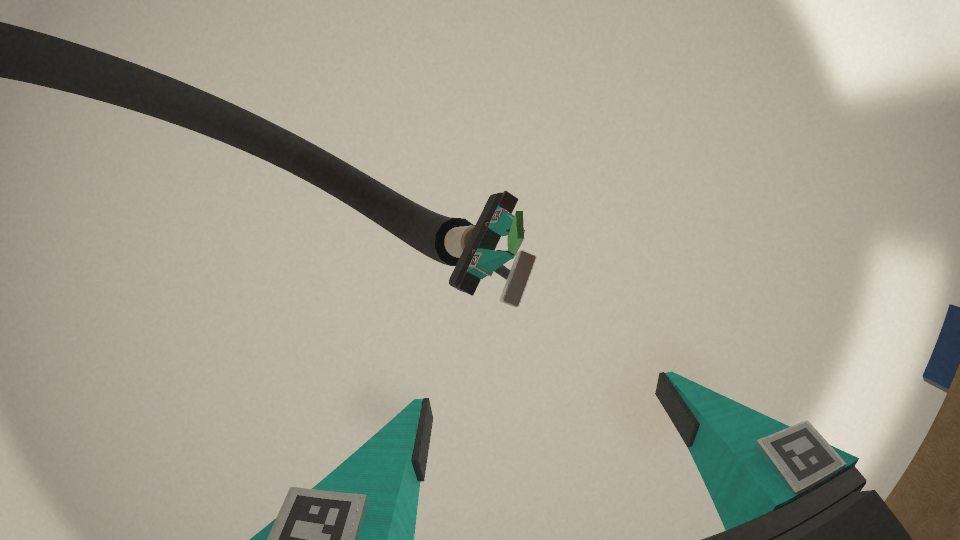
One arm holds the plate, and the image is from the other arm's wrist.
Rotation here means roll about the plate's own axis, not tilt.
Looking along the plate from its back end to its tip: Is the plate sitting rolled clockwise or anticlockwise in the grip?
Clockwise
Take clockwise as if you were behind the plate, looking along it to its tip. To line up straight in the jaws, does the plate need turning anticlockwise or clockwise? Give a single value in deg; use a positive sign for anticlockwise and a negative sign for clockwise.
27
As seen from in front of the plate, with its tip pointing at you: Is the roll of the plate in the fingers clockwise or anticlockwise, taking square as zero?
Anticlockwise
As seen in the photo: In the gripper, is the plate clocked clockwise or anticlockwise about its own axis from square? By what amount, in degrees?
Anticlockwise, 27 degrees
